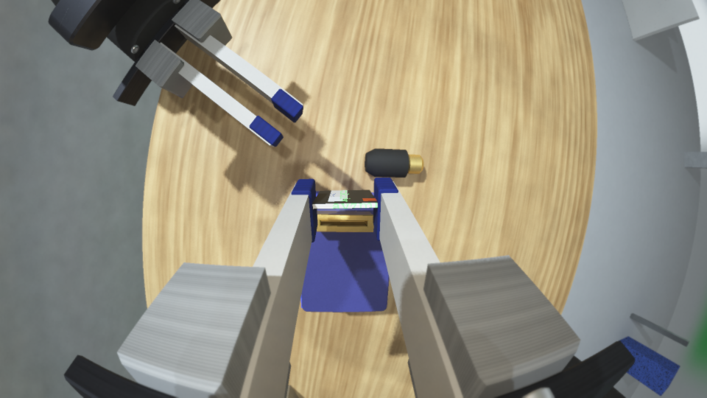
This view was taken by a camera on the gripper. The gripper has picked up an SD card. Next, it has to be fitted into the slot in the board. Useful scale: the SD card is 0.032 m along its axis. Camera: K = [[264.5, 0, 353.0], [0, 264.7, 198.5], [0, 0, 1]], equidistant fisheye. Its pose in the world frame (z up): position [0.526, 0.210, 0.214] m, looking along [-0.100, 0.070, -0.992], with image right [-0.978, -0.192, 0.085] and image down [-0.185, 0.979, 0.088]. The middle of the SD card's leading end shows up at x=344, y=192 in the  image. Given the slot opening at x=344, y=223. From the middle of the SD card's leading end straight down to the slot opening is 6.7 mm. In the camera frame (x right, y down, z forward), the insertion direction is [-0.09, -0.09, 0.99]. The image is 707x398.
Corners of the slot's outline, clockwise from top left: x=320, y=220, x=367, y=221, x=367, y=226, x=320, y=225
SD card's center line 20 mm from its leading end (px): x=344, y=199
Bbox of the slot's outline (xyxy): [320, 220, 367, 226]
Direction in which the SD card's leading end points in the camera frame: [-0.04, -0.18, 0.98]
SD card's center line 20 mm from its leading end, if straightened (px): x=347, y=195
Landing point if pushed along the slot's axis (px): x=344, y=191

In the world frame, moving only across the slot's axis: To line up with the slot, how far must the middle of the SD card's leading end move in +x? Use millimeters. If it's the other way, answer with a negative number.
-3.1

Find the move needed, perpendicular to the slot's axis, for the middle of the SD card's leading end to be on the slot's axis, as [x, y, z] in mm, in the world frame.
[-3.1, 16.2, 0.0]

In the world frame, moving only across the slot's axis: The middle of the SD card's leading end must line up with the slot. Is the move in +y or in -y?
+y

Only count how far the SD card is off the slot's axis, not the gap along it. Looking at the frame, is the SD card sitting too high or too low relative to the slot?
Too high

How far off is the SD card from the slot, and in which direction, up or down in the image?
16.5 mm up

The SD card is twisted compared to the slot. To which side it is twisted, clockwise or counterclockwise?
Counterclockwise

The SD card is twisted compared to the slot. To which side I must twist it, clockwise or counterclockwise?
Clockwise

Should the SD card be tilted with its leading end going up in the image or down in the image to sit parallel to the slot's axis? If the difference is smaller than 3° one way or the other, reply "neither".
Down

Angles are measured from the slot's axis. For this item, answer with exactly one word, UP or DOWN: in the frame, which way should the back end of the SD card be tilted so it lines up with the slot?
UP

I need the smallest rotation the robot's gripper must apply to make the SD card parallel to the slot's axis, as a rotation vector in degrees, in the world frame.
[6, -2, 0]

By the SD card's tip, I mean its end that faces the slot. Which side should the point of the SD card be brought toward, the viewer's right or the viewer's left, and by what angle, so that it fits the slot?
The viewer's left, 3°

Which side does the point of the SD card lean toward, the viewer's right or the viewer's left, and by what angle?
The viewer's right, 3°
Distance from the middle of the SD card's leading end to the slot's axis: 16.5 mm
